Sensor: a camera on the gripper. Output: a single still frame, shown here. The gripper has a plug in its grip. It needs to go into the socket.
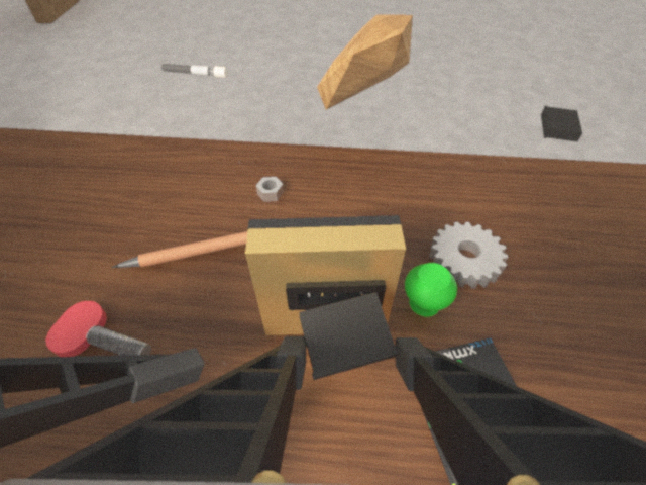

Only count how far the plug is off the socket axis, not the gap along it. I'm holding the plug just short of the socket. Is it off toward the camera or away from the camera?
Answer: It's off toward the camera.

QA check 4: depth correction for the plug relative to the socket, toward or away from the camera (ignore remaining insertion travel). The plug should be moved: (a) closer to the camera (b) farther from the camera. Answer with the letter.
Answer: b

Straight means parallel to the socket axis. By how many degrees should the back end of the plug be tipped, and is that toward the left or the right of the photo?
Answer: 13°, toward the left.

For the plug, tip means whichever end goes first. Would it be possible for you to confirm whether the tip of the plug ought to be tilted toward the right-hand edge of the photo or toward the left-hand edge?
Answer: It ought to be tilted toward the right-hand edge.

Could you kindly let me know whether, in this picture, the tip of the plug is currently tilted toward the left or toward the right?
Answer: The tip is tilted toward the left.

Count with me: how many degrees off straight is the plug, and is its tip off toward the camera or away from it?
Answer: 16 degrees, toward the camera.

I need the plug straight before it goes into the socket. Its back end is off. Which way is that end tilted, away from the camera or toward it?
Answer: Away from the camera.

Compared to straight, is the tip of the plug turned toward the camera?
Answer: Yes
